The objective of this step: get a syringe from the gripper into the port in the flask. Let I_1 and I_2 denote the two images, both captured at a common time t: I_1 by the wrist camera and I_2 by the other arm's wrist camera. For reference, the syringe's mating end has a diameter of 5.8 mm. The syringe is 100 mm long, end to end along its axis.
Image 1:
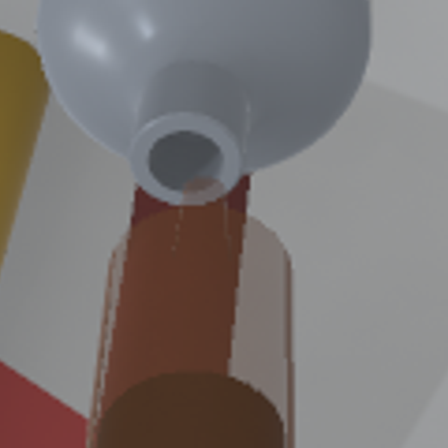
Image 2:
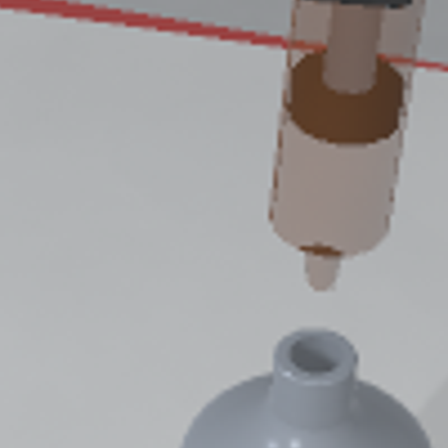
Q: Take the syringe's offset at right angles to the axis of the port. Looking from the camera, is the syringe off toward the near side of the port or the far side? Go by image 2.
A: Far side
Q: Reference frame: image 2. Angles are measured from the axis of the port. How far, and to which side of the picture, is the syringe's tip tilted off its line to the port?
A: 3° to the left
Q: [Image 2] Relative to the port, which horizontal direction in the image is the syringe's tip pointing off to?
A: Left
